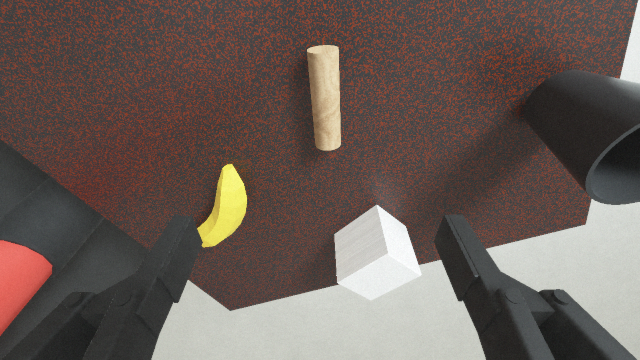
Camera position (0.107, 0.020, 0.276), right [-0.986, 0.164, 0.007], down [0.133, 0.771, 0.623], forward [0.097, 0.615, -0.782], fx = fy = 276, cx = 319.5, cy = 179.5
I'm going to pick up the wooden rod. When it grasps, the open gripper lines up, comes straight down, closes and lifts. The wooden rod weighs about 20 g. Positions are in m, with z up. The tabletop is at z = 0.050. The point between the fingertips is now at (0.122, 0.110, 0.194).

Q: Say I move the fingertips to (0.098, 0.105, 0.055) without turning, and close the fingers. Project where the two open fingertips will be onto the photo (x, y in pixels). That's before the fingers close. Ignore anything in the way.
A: (281, 89) and (410, 89)

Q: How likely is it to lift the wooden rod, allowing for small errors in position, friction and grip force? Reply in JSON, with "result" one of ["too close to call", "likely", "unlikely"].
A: {"result": "likely"}
